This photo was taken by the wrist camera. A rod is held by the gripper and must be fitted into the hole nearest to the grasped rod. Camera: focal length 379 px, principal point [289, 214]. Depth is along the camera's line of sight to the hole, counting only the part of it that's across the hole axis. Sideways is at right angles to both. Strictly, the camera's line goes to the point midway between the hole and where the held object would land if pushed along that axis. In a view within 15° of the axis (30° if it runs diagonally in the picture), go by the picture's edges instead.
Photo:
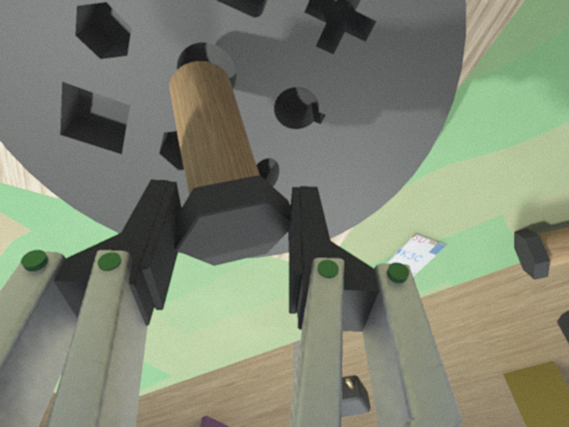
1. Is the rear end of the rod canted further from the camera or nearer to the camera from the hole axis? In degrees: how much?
further, 8 degrees
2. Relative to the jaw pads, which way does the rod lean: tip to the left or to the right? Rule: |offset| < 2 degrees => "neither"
left
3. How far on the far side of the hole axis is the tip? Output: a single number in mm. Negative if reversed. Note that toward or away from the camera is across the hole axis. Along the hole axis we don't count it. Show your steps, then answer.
Tip at [199, 84], hole at [206, 73]
Gap along the axis ≈ 16.9 mm
Pushed straight in, it lands at [206, 65]
Its miss has a component of 6.5 px nearer to the camera
Scale that way ≈ 2.44 px/mm
Offset = 6.5 / 2.44 = 2.7 mm
Final answer: -2.7
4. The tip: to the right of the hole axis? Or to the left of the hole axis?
left
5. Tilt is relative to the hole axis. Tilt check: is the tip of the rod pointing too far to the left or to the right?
left
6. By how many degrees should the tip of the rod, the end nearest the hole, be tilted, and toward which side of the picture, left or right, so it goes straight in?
21° to the right
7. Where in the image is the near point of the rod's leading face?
[208, 64]
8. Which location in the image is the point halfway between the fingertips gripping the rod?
[236, 206]
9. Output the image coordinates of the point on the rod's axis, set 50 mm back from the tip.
[227, 197]
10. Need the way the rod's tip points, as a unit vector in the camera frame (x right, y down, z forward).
[-0.28, -0.82, 0.49]
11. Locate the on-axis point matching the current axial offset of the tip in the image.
[200, 91]
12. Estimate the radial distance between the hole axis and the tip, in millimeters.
2.8 mm
